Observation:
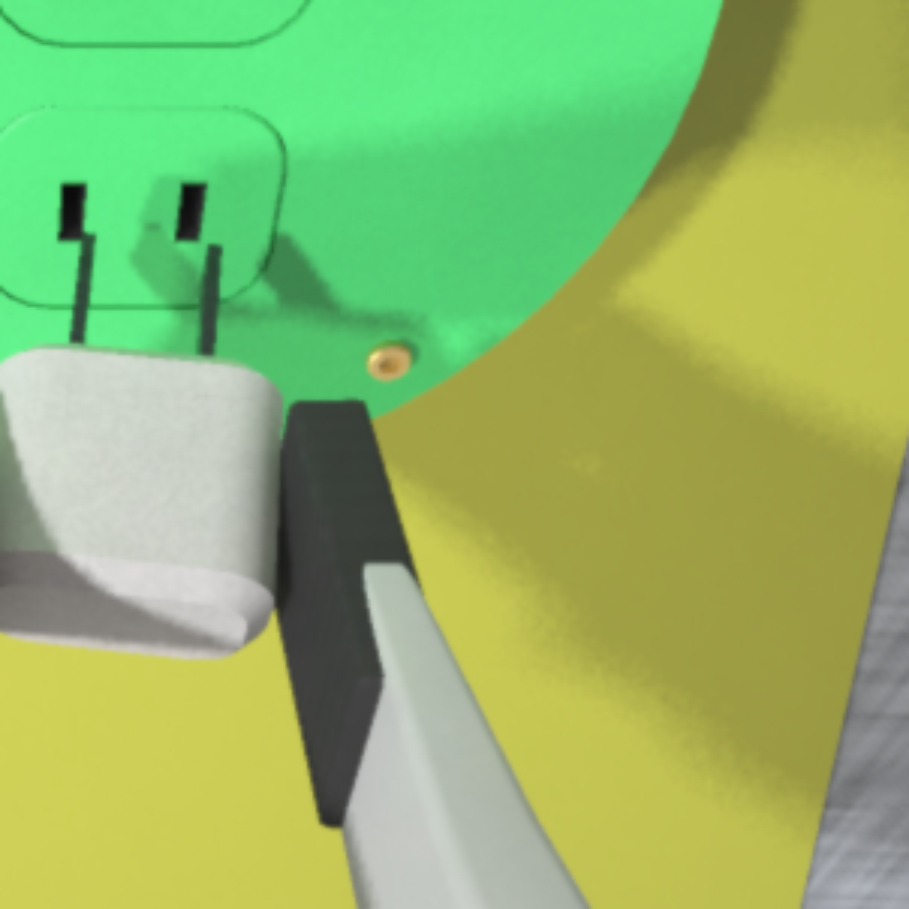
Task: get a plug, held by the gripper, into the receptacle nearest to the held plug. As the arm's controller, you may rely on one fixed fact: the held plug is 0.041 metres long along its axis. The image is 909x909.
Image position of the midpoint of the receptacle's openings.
(131, 212)
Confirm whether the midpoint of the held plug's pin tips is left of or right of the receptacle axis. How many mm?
right, 1.2 mm
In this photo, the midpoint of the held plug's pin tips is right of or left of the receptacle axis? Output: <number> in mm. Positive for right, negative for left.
1.2
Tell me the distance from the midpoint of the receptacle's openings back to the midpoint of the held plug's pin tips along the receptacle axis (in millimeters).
8.9 mm
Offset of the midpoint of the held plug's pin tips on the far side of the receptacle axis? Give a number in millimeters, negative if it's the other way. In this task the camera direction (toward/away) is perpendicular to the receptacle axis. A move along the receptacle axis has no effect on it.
-0.6
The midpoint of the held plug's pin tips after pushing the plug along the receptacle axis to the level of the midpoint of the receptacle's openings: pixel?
(141, 206)
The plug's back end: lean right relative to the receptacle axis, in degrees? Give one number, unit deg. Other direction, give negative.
-12
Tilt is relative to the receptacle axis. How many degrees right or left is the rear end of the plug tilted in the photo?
12° left.
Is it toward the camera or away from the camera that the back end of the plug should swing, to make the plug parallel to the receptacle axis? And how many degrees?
toward, 16°
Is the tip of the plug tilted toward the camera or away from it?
toward
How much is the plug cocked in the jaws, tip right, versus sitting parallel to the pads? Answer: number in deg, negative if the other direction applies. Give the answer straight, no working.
8
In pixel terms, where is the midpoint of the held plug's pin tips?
(149, 255)
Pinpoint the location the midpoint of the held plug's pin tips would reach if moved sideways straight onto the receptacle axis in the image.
(139, 261)
